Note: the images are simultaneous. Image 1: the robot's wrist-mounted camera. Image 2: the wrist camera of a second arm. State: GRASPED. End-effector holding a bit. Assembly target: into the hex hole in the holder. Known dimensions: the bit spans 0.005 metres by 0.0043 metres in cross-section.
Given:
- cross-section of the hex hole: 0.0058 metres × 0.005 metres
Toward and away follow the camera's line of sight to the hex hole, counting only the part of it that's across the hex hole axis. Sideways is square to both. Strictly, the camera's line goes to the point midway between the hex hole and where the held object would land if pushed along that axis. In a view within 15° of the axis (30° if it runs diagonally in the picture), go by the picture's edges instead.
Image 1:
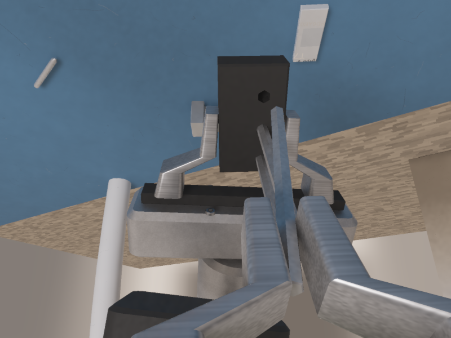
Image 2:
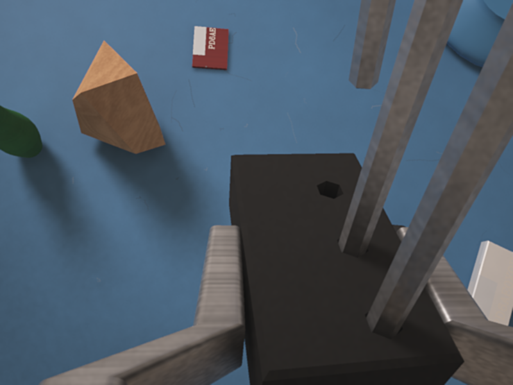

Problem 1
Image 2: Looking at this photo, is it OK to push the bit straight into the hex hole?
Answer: No. Tilt the bit's rear end 4° right and 8° away from the camera, pivoting on its tip. Twist it 13° clockwise, as seen from its rear end. Shift the bit 0.8 mm left and 2.3 mm toward the camera. Then guide it straight in.
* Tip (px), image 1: [277, 111]
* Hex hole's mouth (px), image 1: [264, 96]
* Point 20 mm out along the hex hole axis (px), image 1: [271, 113]
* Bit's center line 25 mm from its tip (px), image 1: [280, 147]
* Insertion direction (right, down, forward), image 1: [-0.04, -0.49, 0.87]
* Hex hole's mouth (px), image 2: [330, 189]
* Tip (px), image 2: [362, 82]
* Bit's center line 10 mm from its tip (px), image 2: [373, 26]
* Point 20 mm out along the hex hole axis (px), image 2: [352, 103]
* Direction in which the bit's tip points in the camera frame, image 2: [0.03, 0.68, 0.73]
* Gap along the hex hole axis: 23.0 mm
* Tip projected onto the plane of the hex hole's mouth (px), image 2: [335, 184]
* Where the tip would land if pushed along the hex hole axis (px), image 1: [268, 92]
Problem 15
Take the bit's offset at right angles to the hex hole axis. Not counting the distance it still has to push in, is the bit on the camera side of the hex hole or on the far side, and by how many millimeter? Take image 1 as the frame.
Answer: On the camera side, 0.9 mm.
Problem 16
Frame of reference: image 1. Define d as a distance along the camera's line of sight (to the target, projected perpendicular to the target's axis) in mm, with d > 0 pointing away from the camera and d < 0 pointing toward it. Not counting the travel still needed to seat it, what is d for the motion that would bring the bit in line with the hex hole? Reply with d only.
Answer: 0.9
